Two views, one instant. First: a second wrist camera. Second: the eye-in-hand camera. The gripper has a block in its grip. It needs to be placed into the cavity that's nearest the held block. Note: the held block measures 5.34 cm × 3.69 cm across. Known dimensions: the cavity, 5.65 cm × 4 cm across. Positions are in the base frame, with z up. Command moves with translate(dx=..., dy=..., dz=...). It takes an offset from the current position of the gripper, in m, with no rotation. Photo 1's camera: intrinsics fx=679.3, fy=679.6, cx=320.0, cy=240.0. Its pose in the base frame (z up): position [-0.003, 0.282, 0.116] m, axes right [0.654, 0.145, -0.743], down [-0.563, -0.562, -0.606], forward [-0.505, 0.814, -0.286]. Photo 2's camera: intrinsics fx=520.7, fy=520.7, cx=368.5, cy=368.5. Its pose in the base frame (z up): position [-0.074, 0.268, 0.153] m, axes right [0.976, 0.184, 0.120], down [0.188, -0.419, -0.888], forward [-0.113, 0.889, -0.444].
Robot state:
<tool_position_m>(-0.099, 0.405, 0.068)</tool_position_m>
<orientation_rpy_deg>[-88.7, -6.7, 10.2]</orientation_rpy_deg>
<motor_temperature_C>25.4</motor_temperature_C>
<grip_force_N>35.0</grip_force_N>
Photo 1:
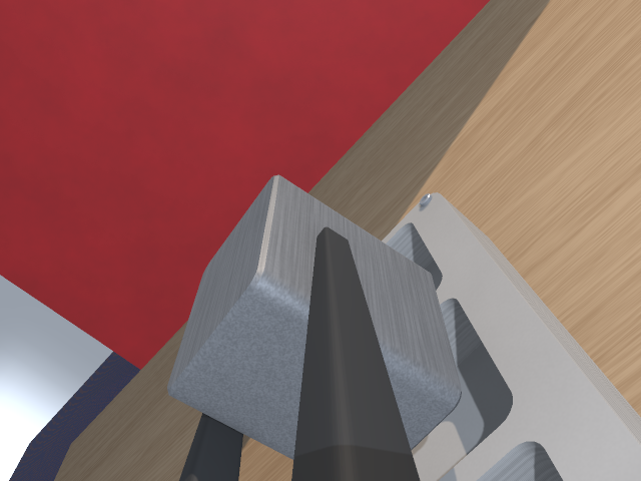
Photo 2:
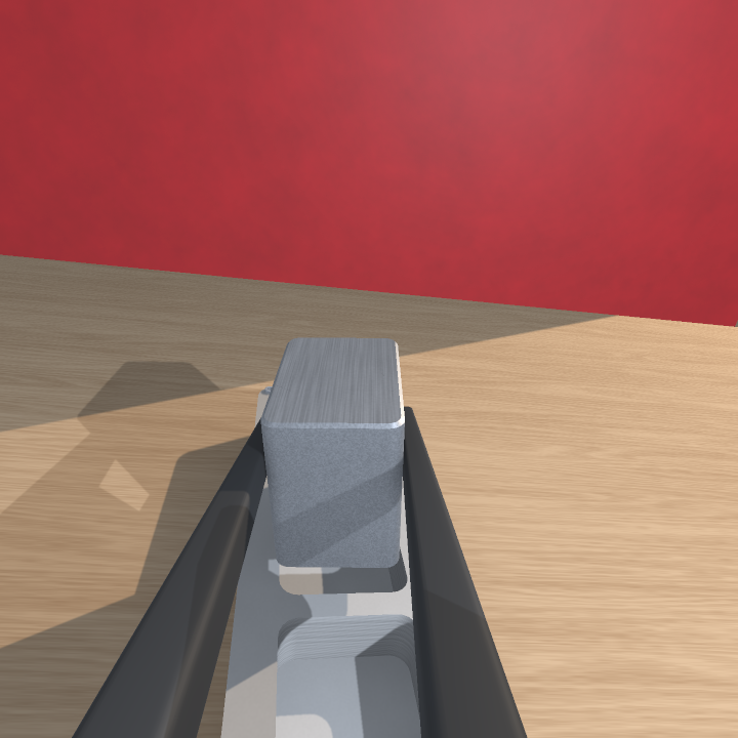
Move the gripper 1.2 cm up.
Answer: translate(dx=0.000, dy=0.000, dz=0.012)

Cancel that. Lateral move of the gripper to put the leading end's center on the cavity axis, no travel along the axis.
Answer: translate(dx=0.000, dy=0.001, dz=0.000)

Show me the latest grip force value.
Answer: 35.0 N
